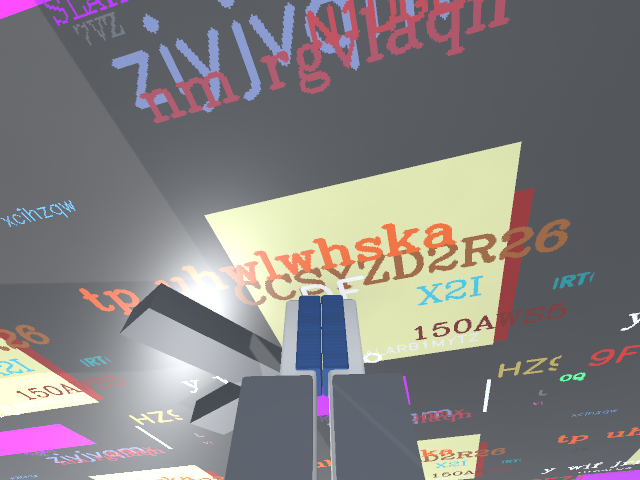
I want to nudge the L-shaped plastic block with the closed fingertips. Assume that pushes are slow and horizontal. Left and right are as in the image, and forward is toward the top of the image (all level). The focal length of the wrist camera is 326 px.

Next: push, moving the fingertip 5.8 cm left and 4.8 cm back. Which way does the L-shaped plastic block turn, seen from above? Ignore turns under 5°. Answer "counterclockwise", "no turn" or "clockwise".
counterclockwise

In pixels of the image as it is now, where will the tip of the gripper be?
(210, 370)

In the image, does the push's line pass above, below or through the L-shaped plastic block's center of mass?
Above it

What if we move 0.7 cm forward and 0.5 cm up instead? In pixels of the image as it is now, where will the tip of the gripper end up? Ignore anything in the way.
(321, 309)

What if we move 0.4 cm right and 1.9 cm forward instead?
(331, 280)
